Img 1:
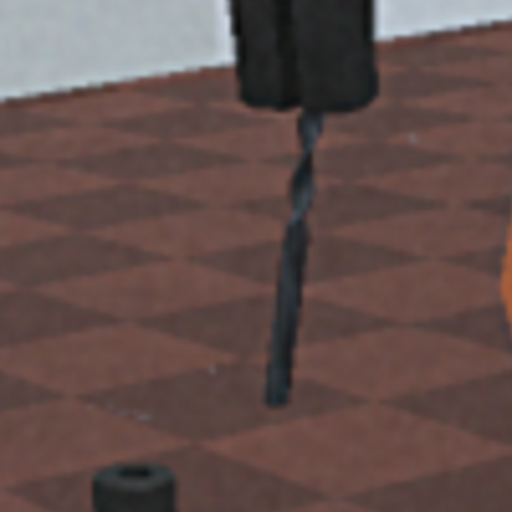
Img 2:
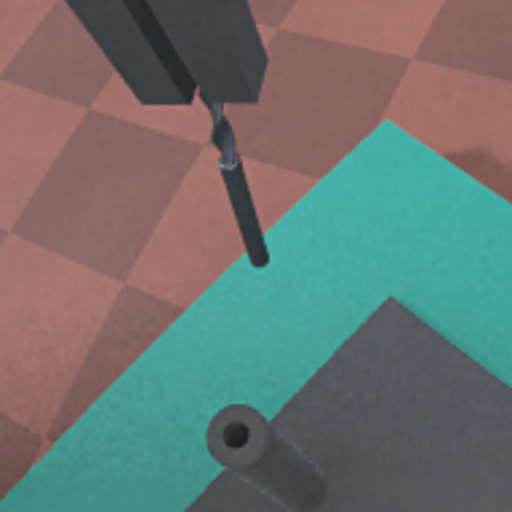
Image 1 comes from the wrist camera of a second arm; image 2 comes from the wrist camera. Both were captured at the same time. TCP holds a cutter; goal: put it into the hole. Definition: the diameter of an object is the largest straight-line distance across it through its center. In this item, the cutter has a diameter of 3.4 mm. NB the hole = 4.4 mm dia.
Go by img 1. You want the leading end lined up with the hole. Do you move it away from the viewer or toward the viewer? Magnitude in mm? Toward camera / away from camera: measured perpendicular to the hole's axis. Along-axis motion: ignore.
Toward, 22.8 mm

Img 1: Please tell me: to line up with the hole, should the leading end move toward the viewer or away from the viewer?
Toward

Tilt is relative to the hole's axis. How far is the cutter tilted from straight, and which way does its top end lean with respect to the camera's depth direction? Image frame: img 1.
5.2 degrees, top end away from the camera

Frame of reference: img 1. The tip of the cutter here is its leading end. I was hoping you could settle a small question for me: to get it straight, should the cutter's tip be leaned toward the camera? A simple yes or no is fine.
No

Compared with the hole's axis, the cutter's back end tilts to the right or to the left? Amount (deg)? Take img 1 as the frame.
Right, 8.9°

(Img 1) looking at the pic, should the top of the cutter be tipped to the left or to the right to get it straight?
left

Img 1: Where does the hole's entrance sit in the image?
(133, 473)

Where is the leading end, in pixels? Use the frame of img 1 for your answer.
(275, 405)

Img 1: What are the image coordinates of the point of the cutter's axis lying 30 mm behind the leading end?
(303, 176)

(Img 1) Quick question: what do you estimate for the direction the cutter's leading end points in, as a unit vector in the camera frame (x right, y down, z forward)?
[-0.10, 0.98, 0.15]

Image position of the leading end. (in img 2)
(260, 261)

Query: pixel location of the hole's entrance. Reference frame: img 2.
(236, 434)

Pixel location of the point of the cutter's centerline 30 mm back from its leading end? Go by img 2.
(220, 129)

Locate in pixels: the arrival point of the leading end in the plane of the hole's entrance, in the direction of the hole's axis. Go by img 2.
(263, 265)

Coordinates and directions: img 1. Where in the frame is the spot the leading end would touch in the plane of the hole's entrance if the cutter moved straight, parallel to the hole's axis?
(275, 416)
